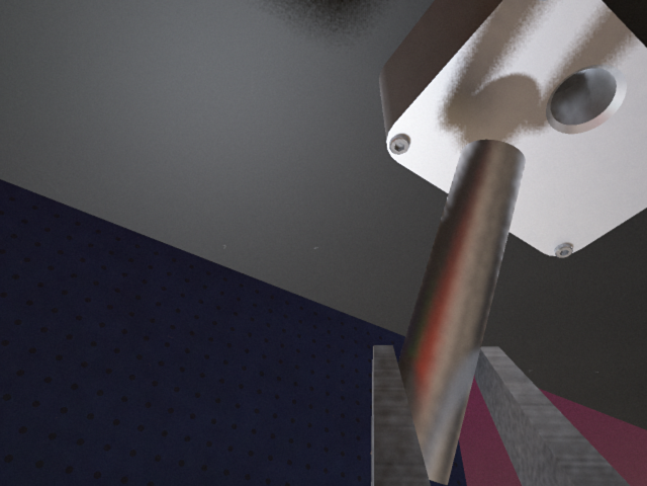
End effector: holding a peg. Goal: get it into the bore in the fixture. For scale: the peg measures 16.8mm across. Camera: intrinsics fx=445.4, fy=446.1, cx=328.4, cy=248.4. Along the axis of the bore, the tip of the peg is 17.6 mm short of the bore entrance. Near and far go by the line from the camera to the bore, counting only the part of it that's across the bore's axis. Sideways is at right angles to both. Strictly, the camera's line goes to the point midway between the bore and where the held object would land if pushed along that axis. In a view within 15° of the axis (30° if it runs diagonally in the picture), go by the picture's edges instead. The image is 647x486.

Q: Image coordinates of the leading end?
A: [492, 159]

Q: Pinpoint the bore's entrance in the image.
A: [585, 101]

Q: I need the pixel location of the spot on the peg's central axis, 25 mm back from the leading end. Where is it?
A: [469, 241]

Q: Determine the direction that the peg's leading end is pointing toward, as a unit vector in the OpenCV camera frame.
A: [0.34, -0.89, 0.31]

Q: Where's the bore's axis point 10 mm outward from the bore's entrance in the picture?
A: [599, 119]

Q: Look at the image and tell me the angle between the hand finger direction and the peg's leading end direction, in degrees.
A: 55

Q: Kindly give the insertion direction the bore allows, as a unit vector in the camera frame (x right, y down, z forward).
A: [0.02, -0.72, 0.70]

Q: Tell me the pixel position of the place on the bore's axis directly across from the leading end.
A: [611, 134]

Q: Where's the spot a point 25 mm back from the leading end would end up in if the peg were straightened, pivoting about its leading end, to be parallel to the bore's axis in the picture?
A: [517, 222]

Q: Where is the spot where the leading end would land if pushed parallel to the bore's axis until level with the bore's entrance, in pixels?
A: [478, 124]

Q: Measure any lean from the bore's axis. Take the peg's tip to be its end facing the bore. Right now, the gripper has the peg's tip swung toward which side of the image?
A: Right

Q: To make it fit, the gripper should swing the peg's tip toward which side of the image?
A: Left

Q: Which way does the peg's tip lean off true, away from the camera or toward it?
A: Toward

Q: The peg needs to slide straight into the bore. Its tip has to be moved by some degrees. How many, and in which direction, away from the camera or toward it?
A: 6 degrees, away from the camera.
